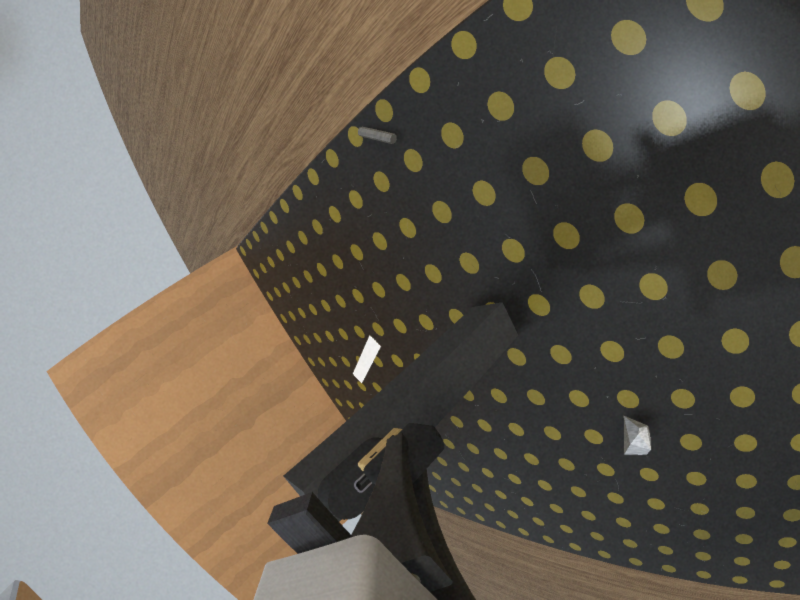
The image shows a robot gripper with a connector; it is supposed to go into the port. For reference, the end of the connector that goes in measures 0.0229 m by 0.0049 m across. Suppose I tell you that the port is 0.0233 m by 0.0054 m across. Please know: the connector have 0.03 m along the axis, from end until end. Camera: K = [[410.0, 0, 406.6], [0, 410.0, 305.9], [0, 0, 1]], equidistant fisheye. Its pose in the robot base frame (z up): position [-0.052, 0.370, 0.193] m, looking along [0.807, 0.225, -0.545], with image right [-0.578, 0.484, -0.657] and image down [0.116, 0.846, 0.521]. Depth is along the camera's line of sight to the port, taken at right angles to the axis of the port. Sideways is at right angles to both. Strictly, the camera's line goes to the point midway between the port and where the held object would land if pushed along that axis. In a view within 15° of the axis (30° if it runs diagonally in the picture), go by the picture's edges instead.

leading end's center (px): (379, 449)
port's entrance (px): (374, 472)
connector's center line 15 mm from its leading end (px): (399, 454)
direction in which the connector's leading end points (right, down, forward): [-0.56, 0.15, 0.81]
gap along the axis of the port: 29.3 mm
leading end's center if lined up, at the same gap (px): (409, 486)
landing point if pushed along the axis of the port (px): (346, 438)
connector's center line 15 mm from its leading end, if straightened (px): (400, 455)
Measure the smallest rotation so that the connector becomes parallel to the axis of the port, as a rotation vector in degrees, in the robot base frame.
[0, 0, -2]
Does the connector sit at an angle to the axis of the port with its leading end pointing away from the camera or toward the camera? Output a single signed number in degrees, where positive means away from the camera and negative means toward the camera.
2
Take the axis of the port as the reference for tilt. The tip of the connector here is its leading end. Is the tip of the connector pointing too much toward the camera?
No
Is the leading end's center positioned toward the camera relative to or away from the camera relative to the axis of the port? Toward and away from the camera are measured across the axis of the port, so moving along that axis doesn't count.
toward
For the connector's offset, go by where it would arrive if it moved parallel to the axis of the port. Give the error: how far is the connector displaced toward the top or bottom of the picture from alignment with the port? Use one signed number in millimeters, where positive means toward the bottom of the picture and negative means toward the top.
-10.7 mm
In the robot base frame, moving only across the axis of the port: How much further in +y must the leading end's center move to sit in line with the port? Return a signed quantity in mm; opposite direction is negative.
23.9
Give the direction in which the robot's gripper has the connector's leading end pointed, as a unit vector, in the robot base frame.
[1.00, 0.04, 0.01]
